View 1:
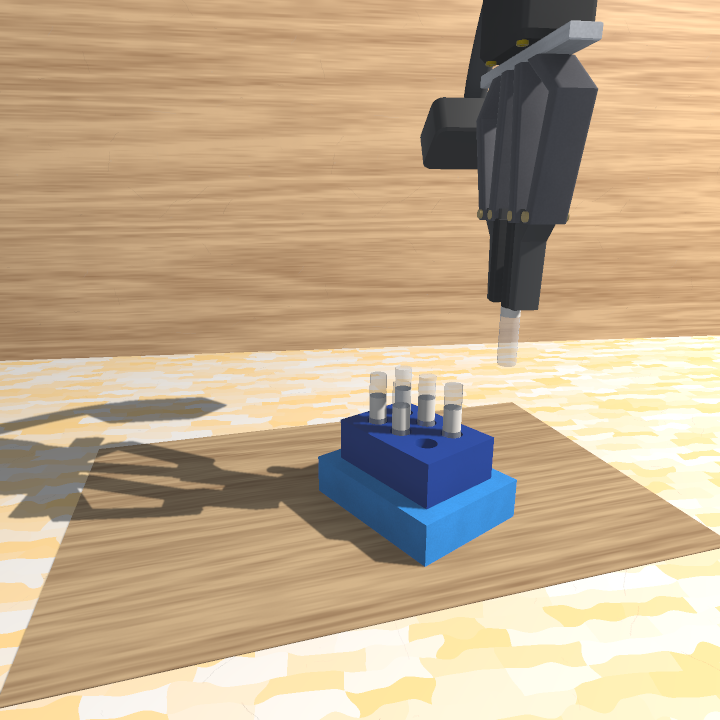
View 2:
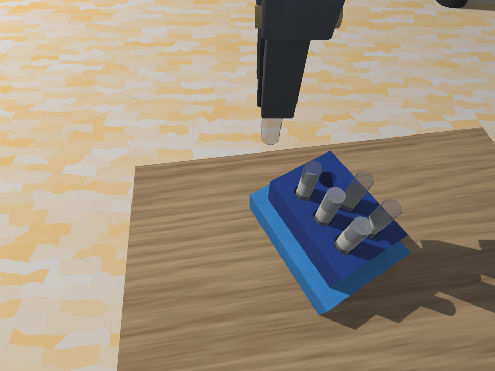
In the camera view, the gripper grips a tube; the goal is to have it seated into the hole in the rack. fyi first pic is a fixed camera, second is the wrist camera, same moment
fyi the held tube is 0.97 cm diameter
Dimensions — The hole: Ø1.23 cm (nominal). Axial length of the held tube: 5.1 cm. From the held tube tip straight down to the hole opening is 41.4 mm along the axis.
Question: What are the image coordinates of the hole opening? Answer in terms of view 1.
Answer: (426, 443)

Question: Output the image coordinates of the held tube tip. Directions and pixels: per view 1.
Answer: (506, 364)

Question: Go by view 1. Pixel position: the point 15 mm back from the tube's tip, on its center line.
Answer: (508, 336)

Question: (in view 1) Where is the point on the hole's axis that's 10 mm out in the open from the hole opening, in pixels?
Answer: (426, 425)

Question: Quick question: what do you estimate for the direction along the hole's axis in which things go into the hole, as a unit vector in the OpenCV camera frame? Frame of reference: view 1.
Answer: [0.00, 0.96, 0.29]

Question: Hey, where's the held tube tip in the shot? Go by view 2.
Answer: (269, 138)

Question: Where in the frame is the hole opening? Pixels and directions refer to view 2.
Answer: (328, 179)

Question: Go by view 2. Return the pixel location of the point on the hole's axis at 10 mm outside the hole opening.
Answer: (332, 170)

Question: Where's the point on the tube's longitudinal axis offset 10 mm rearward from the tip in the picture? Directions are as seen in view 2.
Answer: (271, 124)

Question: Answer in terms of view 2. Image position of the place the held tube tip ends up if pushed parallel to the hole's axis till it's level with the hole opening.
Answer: (265, 179)

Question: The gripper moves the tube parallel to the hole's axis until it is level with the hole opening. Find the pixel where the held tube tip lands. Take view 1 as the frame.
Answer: (500, 438)

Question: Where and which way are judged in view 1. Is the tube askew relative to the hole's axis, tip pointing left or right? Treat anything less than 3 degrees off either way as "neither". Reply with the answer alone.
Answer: neither

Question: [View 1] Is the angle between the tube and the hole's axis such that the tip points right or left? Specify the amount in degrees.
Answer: 0 degrees

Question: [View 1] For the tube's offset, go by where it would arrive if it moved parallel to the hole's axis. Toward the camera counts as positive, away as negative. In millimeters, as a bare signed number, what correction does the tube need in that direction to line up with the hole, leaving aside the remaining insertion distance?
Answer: 15

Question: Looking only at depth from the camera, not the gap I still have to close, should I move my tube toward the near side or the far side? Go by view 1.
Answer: Toward the near side.

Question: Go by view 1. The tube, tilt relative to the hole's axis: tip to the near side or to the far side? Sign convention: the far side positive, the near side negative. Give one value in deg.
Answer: +1

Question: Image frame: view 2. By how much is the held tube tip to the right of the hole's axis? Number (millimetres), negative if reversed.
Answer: -39

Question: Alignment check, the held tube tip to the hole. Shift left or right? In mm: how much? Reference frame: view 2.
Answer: 39 mm right

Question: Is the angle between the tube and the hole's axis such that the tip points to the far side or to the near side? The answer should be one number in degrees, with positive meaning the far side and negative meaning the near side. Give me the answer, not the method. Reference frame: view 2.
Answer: -1
